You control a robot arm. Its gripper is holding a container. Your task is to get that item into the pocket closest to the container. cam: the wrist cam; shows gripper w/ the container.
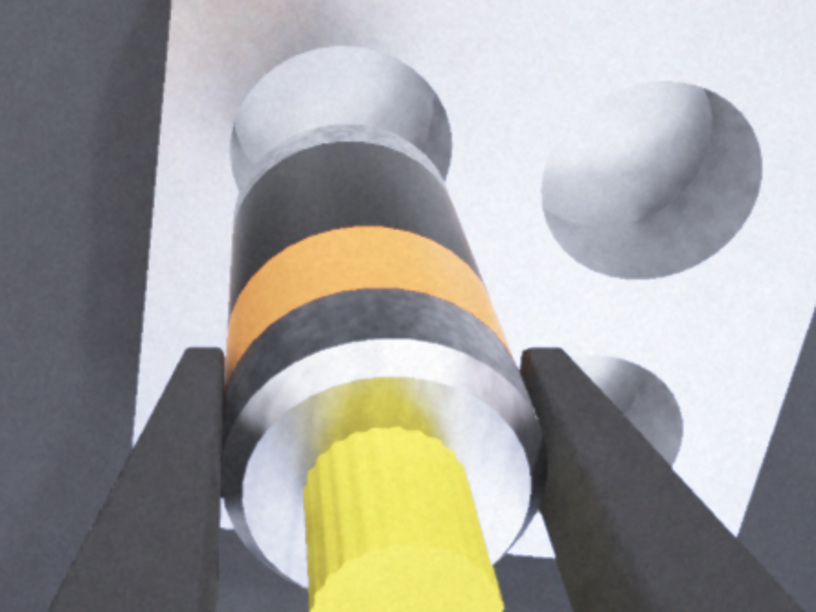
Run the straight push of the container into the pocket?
Yes. It's lined up and straight, so guide it straight in.
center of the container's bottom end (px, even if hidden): [341, 217]
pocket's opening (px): [341, 152]
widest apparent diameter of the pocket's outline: 223 px
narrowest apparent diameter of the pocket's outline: 202 px
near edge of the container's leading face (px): [326, 133]
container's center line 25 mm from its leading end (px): [359, 331]
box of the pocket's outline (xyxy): [229, 46, 452, 250]
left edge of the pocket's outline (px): [231, 170]
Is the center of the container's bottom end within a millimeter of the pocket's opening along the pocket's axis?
no
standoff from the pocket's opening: 20.5 mm
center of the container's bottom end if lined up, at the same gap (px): [353, 217]
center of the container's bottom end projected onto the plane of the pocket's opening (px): [330, 152]
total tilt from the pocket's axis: 1 degree
